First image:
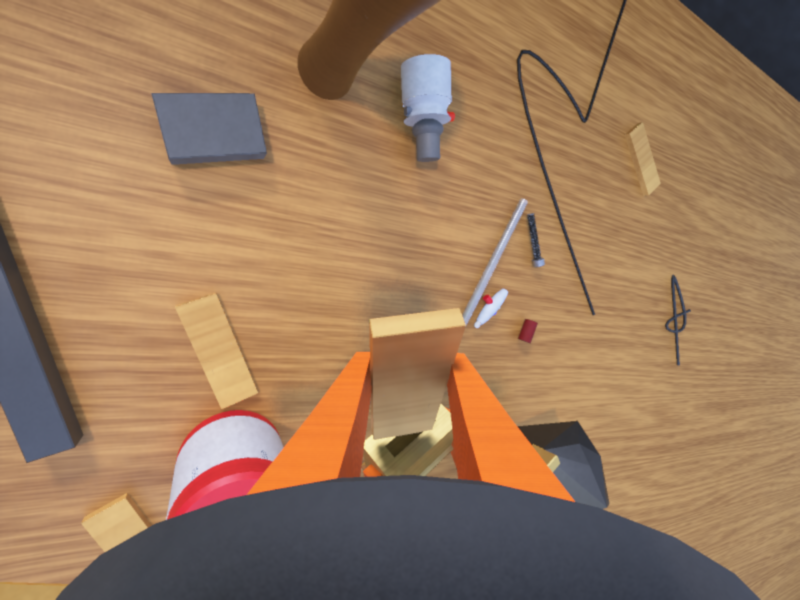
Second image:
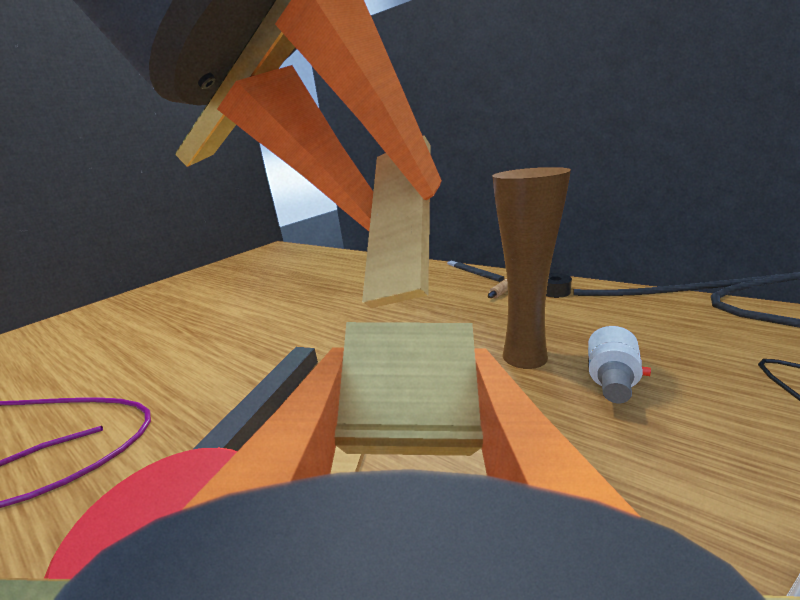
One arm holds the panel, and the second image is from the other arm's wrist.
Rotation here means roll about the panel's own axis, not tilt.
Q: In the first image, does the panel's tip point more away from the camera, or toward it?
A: away
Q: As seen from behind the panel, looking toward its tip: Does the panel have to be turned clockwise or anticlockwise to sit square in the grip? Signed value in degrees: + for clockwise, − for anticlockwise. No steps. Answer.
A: +12.3
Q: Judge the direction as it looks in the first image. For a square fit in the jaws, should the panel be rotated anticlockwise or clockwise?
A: clockwise
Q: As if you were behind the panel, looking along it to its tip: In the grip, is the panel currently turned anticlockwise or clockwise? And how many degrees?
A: anticlockwise, 12.3°
